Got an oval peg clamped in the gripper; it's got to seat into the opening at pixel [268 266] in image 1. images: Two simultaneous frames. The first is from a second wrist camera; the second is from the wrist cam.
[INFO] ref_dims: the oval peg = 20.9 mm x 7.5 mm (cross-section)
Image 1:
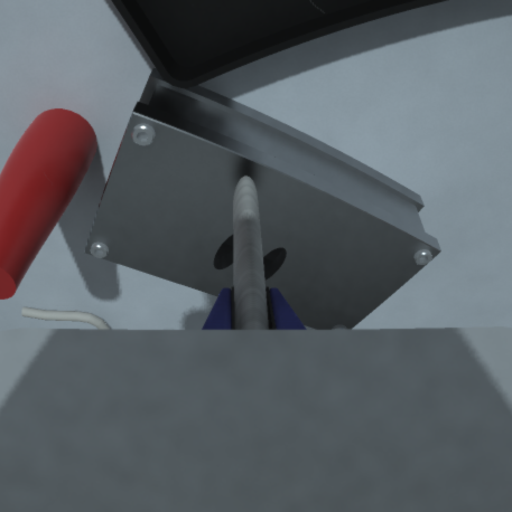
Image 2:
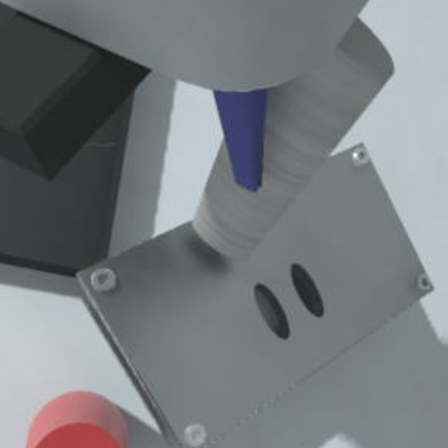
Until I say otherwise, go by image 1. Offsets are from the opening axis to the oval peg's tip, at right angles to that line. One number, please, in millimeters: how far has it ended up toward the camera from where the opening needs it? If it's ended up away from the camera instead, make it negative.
+36 mm
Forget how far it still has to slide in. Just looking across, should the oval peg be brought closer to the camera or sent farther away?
farther away
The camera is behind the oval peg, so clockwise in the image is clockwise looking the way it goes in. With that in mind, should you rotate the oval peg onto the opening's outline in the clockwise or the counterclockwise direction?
Rotate it in the clockwise direction.
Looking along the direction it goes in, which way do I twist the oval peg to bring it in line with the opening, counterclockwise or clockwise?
Twist it 26° clockwise.
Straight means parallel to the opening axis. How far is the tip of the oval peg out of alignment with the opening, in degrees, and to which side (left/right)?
3 degrees, left
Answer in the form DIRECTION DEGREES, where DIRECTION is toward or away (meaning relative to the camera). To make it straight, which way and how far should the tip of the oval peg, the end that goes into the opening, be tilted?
toward 6
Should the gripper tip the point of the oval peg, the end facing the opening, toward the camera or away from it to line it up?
Toward the camera
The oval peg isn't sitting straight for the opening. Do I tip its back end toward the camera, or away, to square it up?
Away
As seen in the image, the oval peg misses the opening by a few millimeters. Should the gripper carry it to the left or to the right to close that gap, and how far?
To the right, 8 mm
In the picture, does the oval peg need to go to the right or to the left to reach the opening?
It needs to go to the right.
